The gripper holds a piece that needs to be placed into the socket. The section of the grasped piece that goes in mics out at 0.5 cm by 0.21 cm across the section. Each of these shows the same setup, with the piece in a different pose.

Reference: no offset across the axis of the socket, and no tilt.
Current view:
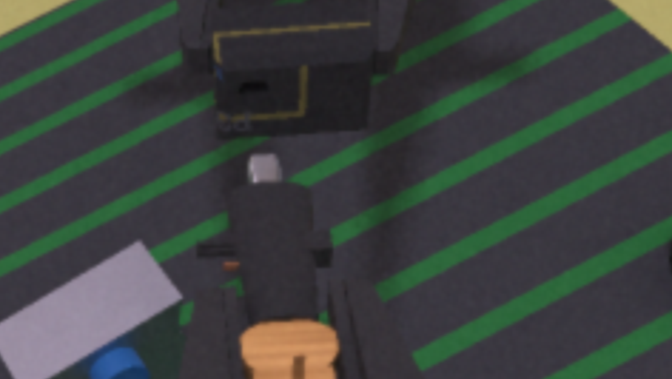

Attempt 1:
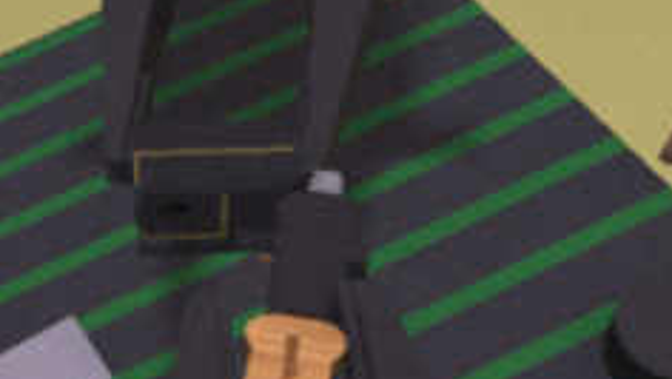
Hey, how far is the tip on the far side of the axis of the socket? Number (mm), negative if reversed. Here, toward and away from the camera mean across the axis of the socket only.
-3.2
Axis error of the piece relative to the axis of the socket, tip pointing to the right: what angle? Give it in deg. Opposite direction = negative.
+13
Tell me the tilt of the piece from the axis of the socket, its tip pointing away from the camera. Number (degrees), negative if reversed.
+7
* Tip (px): (327, 176)
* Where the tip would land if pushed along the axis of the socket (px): (327, 173)

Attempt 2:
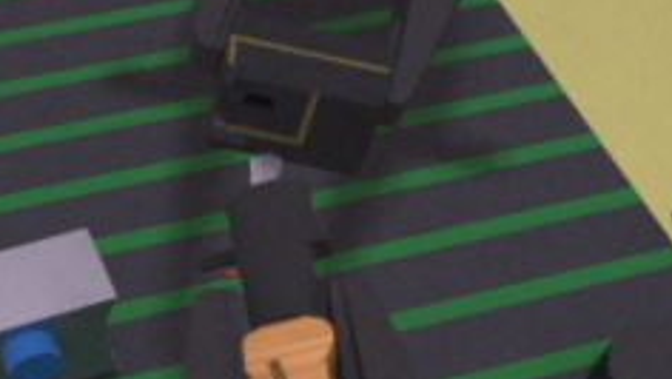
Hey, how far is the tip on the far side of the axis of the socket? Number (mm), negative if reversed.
+3.6
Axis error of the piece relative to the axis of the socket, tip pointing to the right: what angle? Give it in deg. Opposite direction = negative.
-7
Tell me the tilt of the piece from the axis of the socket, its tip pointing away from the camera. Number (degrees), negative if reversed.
-1
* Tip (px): (263, 160)
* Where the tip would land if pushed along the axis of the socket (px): (265, 121)

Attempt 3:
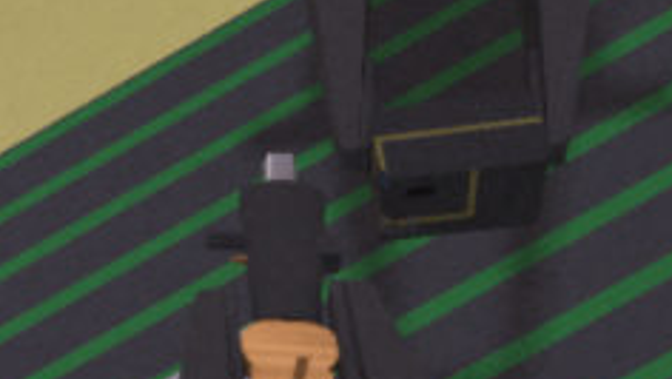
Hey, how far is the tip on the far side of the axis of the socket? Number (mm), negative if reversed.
-12.6
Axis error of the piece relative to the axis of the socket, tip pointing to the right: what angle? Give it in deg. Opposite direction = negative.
+2
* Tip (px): (280, 159)
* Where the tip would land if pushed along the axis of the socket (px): (280, 157)

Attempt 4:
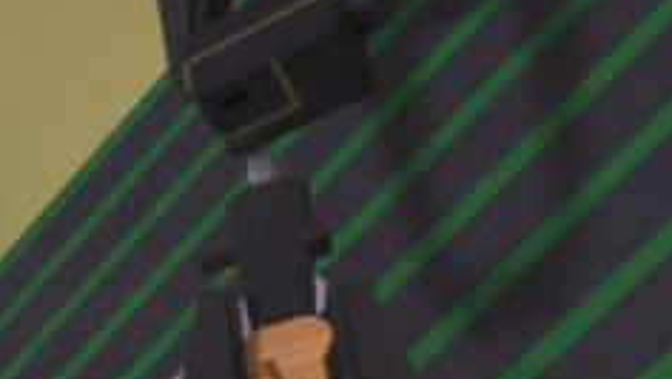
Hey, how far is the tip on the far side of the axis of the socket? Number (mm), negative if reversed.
+3.5
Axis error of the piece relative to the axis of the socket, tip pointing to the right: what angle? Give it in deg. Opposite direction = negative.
0
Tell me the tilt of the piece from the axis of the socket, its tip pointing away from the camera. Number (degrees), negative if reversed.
0
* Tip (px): (262, 160)
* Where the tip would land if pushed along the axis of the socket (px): (256, 116)

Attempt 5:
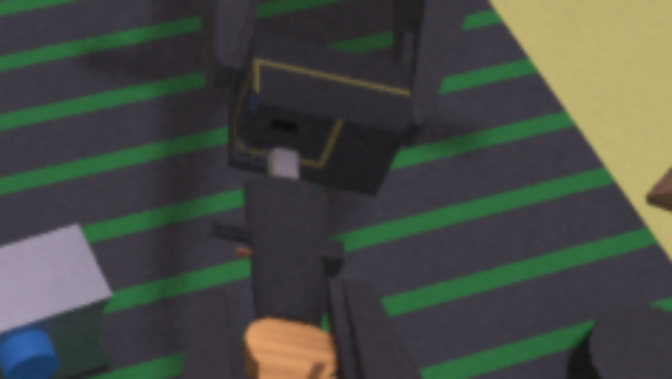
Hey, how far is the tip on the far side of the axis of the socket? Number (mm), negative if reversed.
+0.1
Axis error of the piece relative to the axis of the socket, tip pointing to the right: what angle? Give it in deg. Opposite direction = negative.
0
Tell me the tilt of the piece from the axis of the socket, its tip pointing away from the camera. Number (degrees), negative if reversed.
0
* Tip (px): (284, 154)
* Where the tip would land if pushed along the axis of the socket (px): (283, 127)

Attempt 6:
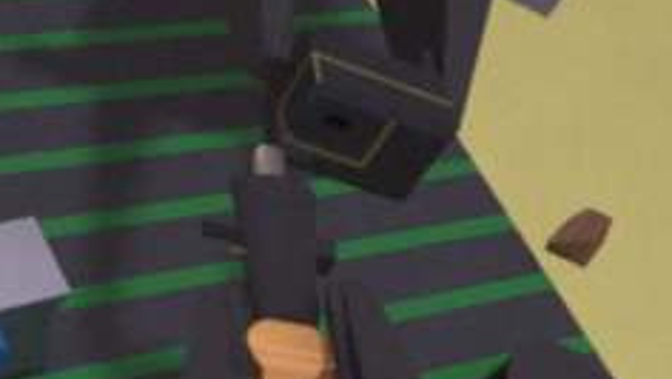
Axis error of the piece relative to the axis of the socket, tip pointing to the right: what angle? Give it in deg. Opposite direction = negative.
+2
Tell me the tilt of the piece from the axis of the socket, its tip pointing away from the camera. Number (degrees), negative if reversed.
-3
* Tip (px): (269, 151)
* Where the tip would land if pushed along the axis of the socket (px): (266, 126)

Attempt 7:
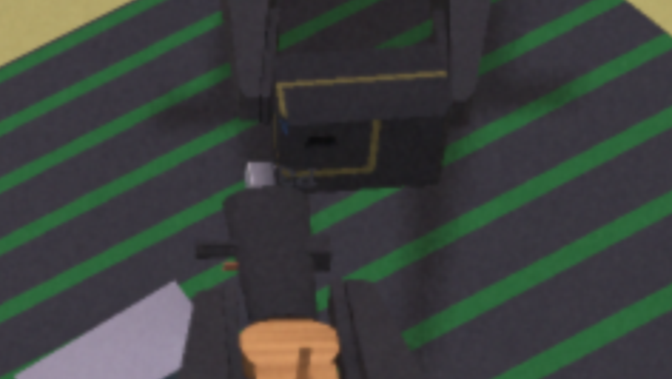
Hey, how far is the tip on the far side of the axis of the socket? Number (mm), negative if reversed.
+1.7
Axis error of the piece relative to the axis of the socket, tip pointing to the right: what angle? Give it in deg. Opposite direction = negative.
-1
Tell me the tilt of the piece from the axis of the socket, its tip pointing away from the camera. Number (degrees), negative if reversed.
+2
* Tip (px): (260, 167)
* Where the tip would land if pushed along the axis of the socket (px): (259, 163)
